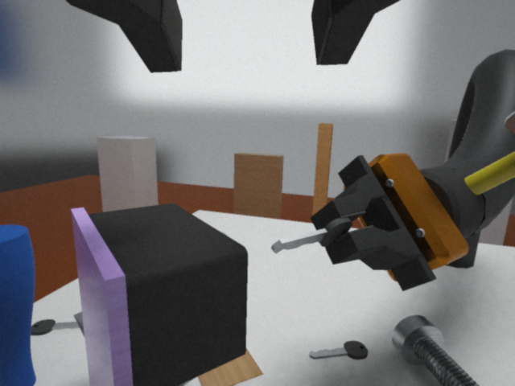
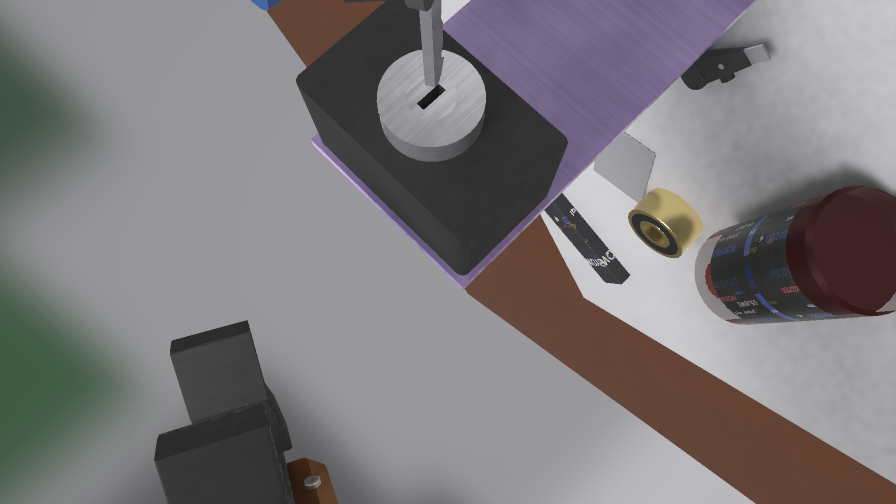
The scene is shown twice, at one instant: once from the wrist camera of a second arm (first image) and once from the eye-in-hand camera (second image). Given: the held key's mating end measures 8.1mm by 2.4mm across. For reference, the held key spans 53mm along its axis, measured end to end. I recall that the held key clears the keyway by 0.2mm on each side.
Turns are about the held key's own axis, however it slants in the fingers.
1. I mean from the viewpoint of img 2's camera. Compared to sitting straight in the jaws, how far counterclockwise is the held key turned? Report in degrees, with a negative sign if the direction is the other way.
-18

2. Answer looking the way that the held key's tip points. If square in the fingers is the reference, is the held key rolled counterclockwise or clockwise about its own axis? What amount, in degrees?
Clockwise, 18°

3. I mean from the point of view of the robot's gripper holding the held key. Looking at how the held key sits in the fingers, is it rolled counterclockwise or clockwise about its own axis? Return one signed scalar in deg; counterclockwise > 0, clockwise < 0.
-18
